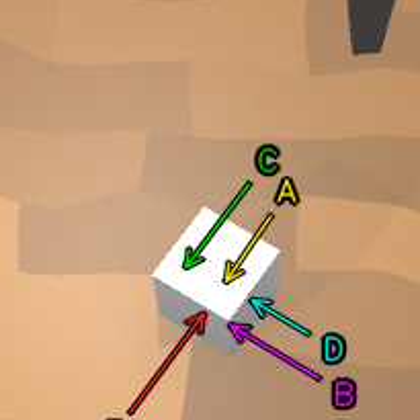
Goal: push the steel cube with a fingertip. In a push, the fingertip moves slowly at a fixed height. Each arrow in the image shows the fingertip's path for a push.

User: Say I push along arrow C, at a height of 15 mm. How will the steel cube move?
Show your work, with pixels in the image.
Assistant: The push goes from (249, 183) to (185, 267).
In the image, it goes mostly down.
The center of mass is at (217, 283).
The push's line passes left of the center of mass.
Pushing down, left of the center of mass, turns it counterclockwise.
Answer: It slides, and turns counterclockwise by about 45° (seen from above).
